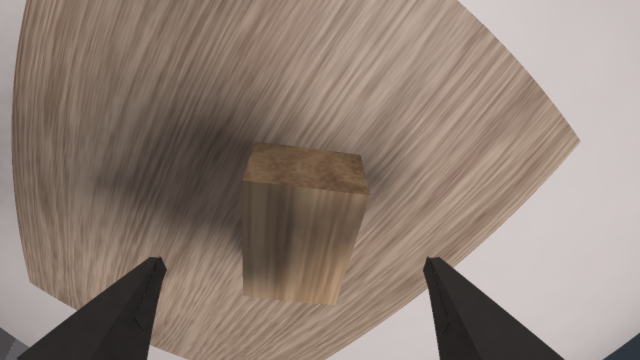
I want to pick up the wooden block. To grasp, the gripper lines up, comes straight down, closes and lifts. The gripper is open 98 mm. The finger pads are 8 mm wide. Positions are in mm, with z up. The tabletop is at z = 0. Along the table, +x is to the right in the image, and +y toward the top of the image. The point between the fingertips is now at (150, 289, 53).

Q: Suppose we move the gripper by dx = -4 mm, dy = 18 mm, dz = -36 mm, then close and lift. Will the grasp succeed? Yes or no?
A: Yes
